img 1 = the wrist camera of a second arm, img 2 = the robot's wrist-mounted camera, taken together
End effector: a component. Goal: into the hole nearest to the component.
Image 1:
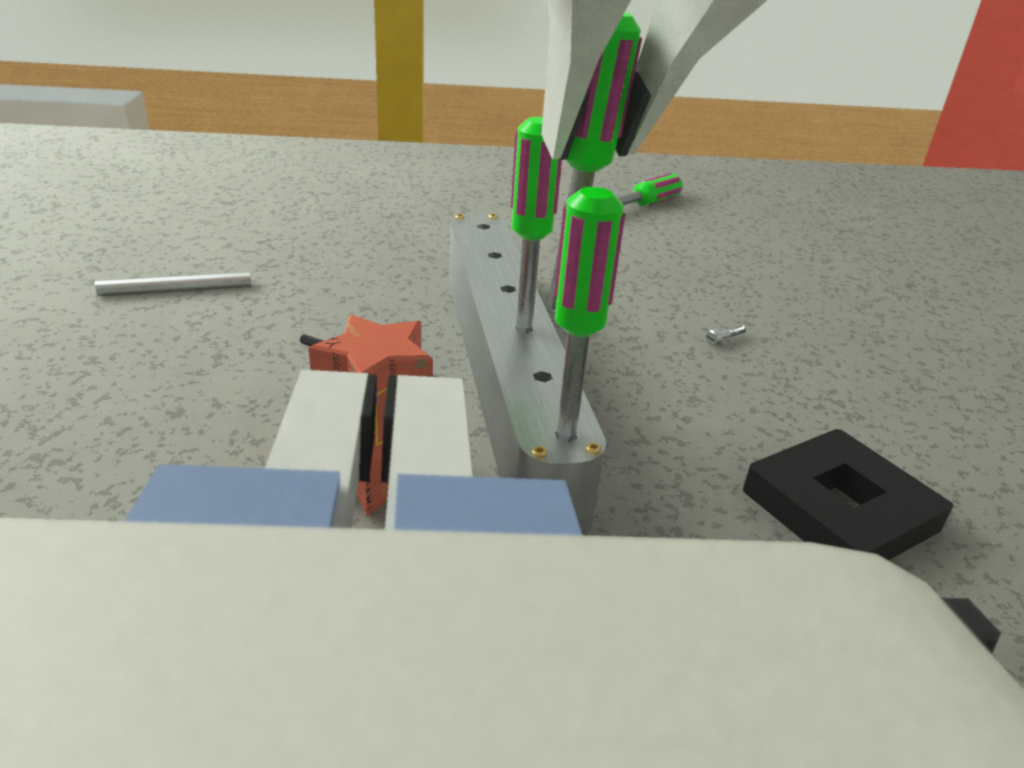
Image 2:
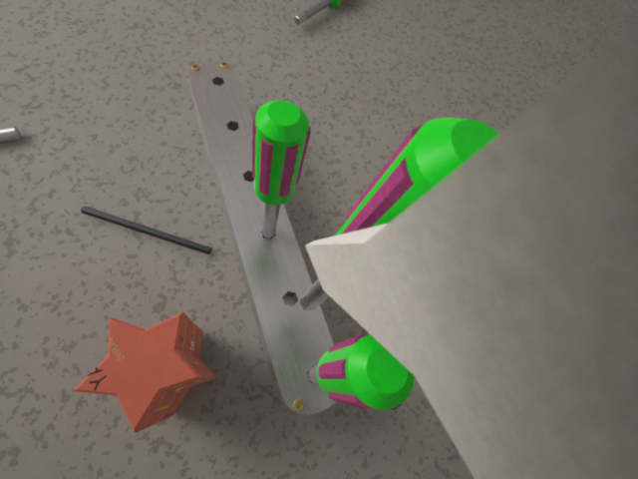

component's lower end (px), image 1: (557, 307)
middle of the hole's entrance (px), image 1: (542, 376)
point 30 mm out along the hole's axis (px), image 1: (550, 300)
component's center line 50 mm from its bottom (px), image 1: (587, 154)
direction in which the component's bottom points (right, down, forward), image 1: [-0.14, 0.82, 0.56]
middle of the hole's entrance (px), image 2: (290, 298)
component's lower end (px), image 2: (308, 302)
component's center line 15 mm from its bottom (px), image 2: (319, 292)
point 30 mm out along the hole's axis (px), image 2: (299, 280)
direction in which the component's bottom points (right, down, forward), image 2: [-0.27, 0.38, 0.88]
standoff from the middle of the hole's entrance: 32.3 mm
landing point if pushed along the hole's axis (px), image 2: (296, 317)
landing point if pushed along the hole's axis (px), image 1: (548, 391)
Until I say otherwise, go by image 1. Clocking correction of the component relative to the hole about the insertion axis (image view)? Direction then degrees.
CW 10 deg
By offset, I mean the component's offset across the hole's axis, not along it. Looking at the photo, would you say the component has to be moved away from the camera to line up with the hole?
Yes
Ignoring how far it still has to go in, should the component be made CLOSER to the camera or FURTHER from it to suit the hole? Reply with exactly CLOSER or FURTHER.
FURTHER
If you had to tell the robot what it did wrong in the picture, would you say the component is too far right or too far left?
I'd say it's too far right.
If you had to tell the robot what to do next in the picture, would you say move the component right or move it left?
I'd say move it left.
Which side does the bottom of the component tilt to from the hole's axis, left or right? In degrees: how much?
left, 5 degrees
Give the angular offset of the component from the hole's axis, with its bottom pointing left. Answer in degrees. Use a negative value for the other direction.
5
